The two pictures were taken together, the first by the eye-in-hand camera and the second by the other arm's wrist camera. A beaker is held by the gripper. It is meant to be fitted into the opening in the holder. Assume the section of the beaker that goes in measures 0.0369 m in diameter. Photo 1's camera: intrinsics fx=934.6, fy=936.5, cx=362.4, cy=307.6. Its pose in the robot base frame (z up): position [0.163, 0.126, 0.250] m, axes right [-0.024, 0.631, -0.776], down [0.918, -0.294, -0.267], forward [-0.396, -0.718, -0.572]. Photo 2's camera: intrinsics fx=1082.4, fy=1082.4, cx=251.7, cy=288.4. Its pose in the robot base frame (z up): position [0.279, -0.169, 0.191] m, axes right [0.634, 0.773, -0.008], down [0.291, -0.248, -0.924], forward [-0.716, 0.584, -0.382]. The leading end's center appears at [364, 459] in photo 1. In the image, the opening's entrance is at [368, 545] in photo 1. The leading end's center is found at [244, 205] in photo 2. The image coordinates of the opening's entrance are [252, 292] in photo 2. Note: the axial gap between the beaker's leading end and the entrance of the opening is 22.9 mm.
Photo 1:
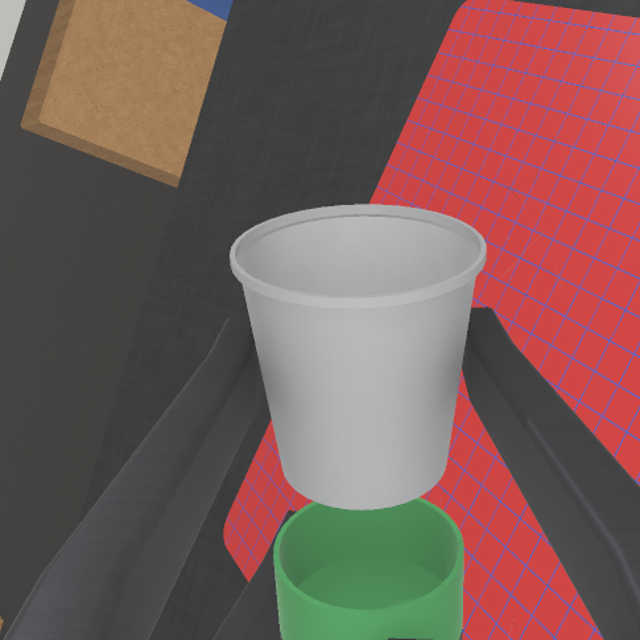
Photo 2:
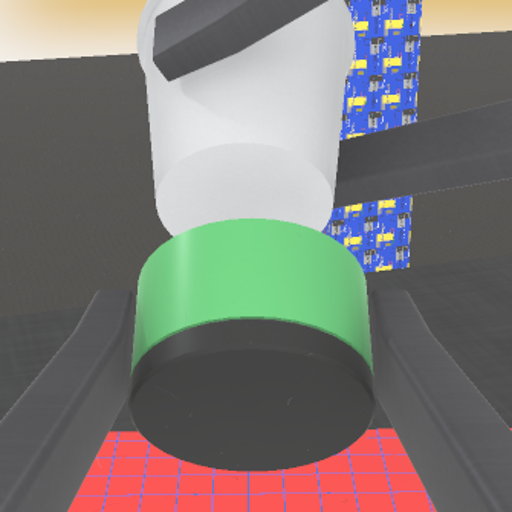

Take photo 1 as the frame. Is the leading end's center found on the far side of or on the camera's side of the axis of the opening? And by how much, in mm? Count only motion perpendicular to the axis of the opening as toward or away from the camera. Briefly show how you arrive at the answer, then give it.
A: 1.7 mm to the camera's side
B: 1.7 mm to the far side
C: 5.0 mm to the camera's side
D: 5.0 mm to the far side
Photo 1: leading end at [364, 459], opening at [368, 545]
Photo 2: leading end at [244, 205], opening at [252, 292]
Let g be the gap along the axis, d the offset away from photo 1's camera, and s the offset to the right in photo 1
s ≈ -0.3 mm
In photo 1 it looks 18.8 mm out along the axis: 0.77 g + 0.63 d = 18.8
In photo 2 it looks 18.1 mm out along the axis: 0.8 g - 0.28 d - 0.53 s = 18.1
Solving: g = 23.0 mm, d = 1.7 mm
Answer: B

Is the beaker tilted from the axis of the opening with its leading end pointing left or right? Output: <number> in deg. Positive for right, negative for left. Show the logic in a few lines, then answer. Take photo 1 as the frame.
Leading end at [364, 459]
50 mm back along its center line: [358, 251]
If it were straight, that would be at [356, 251]
The difference has a component of 1.7 px right
At about 4.96 px/mm, that's 1.7 / 4.96 = 0.3 mm
Its back end leans asin(0.3 / 50) = 0° that way
Answer: 0

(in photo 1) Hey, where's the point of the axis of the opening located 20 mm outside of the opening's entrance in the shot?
[365, 474]

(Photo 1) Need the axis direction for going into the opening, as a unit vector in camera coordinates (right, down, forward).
[0.03, 0.91, 0.42]

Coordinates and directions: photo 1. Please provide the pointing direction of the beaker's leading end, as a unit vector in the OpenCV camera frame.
[0.03, 0.91, 0.42]

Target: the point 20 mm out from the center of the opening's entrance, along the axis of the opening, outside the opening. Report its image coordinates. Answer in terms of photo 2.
[252, 214]

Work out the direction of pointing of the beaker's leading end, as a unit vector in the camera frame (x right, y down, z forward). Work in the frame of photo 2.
[0.00, 0.80, -0.61]

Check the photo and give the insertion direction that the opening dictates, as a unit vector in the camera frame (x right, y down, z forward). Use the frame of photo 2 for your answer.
[0.00, 0.80, -0.60]

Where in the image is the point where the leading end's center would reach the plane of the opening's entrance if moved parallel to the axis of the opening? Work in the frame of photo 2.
[244, 294]

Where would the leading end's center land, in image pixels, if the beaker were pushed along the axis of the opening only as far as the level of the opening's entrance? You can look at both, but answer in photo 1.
[367, 541]
